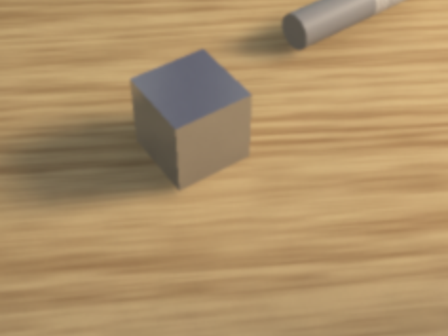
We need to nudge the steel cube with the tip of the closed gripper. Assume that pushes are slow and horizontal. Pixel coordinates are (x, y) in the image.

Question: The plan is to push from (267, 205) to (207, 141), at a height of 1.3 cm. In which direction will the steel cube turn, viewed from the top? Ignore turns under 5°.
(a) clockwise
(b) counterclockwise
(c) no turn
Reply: c
